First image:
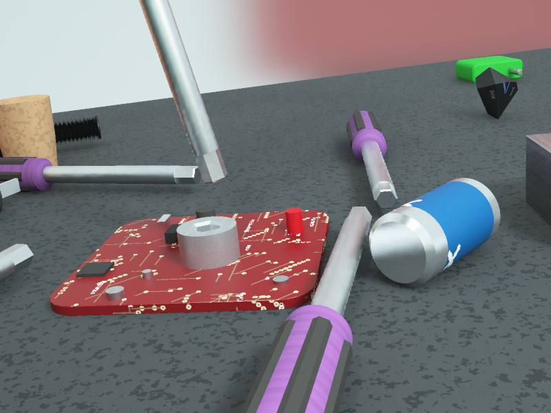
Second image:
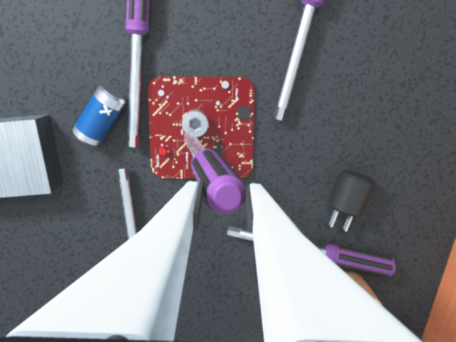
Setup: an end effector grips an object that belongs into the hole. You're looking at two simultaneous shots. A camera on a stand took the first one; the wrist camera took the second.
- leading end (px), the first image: x=216, y=179
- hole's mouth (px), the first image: x=206, y=226
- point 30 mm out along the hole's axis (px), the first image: x=194, y=137
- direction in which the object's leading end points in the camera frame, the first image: [0.30, 0.91, 0.29]
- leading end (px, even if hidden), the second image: x=188, y=136
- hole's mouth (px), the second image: x=194, y=124
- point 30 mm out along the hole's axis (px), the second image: x=191, y=131
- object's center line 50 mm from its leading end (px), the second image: x=197, y=150
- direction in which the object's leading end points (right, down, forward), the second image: [-0.20, -0.25, 0.95]
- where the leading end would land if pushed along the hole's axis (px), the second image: x=190, y=132
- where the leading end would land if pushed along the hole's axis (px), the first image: x=221, y=218
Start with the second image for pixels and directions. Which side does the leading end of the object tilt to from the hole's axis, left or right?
left
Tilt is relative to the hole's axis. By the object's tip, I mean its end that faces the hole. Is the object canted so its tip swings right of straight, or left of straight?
Left
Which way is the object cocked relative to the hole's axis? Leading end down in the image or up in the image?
down
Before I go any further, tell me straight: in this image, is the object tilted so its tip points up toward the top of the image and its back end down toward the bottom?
No
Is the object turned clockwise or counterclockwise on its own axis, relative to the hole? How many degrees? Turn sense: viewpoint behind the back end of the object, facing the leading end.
clockwise, 2°
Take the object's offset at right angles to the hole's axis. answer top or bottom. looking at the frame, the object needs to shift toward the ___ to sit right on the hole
top
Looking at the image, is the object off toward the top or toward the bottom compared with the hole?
It's off toward the bottom of the image.
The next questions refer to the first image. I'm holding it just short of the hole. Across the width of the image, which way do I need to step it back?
To the left.
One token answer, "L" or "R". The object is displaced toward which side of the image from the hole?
R
